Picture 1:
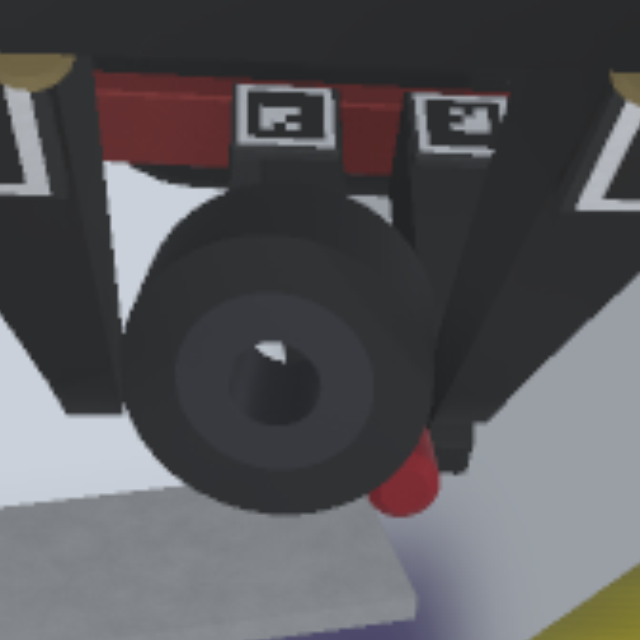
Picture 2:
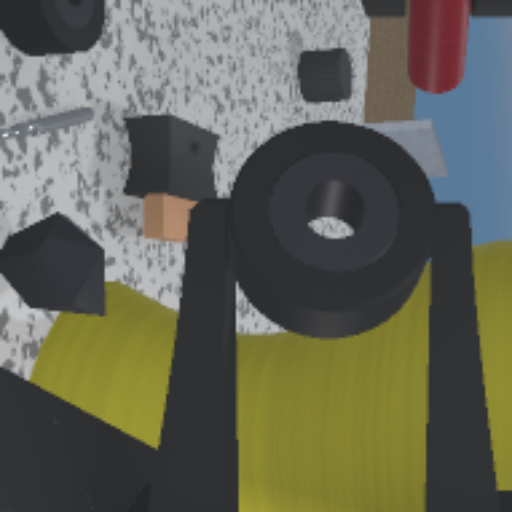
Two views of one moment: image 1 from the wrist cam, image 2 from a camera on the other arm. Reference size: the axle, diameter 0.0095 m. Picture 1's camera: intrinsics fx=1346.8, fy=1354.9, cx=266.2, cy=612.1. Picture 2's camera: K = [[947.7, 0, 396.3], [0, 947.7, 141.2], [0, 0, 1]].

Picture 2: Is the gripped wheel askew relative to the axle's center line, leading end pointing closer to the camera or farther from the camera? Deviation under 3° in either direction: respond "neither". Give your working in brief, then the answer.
Leading end at [334, 209]
10 mm back along its center line: [329, 234]
If it were straight, that would be at [338, 239]
The difference has a component of 4.5 px farther from the camera
At about 5.29 px/mm, that's 4.5 / 5.29 = 0.9 mm
Its tail end leans asin(0.9 / 10) = 5° that way, so its leading end points closer to the camera
Final answer: closer

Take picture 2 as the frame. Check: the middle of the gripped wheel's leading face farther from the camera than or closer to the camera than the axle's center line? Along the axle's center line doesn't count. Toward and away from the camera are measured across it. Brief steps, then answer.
Picture 2: leading end at [334, 209], axle at [435, 77]
Picture 1: leading end at [288, 322], axle at [404, 492]
Let g be the gap along the axis, d the offset away from picture 2's camera, and s the offset to the right in picture 2
s ≈ -16.8 mm
In picture 2 it looks 21.6 mm out along the axis: 0.62 g - 0.78 d - 0.07 s = 21.6
In picture 1 it looks -21.3 mm out along the axis: 0.52 g + 0.81 d + 0.26 s = -21.3
Solving: g = 3.7 mm, d = -23.3 mm
Final answer: closer

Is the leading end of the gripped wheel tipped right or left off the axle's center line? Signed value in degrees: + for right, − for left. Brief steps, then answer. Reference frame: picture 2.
Leading end at [334, 209]
10 mm back along its center line: [329, 234]
If it were straight, that would be at [338, 239]
The difference has a component of 8.4 px left
At about 5.99 px/mm, that's 8.4 / 5.99 = 1.4 mm
Its tail end leans asin(1.4 / 10) = 8° that way, so its leading end points right
Final answer: 8

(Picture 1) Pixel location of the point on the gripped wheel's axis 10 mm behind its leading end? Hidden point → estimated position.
[278, 367]

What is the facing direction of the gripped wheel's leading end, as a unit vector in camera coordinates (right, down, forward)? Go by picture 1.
[0.12, -0.64, 0.76]

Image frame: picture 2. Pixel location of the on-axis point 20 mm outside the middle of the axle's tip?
[431, 143]

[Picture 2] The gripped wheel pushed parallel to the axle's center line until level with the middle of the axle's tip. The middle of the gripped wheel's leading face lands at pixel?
[333, 197]

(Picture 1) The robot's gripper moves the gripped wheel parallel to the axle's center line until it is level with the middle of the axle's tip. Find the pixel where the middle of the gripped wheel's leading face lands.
[287, 309]

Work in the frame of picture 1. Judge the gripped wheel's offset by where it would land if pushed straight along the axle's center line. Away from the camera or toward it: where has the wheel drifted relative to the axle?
Toward it
